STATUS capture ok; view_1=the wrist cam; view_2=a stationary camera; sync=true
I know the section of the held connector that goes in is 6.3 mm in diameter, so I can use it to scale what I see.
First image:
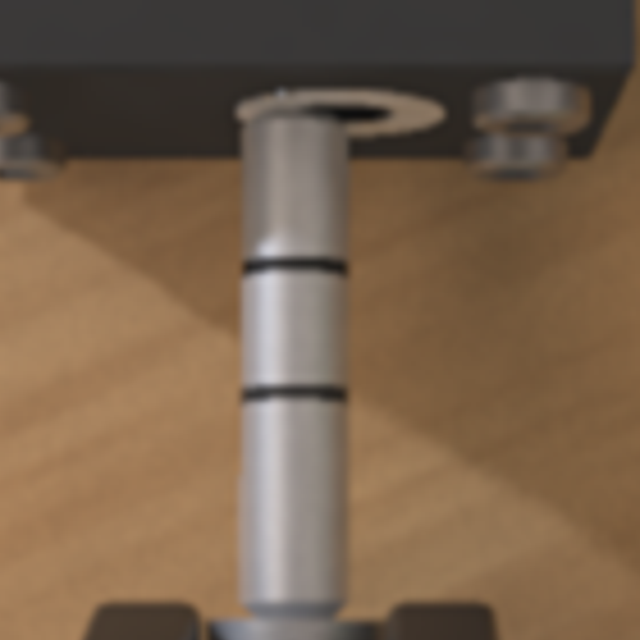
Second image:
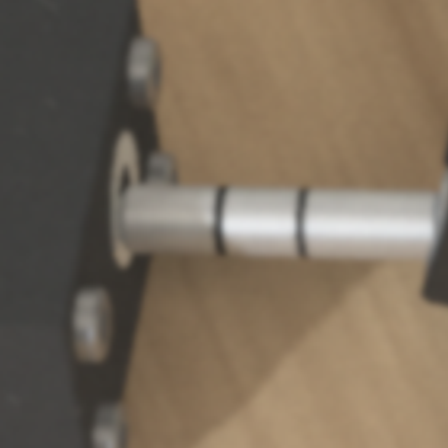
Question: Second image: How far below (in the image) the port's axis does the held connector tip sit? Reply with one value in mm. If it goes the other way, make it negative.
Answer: 1.7

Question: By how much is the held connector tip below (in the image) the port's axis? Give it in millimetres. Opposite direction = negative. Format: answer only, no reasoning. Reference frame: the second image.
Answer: 1.7

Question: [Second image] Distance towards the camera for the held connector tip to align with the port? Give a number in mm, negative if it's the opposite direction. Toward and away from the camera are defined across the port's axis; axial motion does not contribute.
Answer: -2.1

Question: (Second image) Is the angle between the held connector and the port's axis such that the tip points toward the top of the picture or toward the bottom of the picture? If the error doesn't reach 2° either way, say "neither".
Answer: neither

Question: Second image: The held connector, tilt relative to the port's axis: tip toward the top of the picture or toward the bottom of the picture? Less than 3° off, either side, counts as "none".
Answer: none
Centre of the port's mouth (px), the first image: [340, 113]
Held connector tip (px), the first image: [295, 115]
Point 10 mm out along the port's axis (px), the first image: [340, 278]
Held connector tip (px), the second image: [121, 218]
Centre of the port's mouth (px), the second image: [124, 199]
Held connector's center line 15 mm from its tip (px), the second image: [284, 222]
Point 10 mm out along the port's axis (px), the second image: [232, 203]
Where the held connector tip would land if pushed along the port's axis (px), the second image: [119, 217]
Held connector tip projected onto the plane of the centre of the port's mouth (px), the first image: [295, 112]
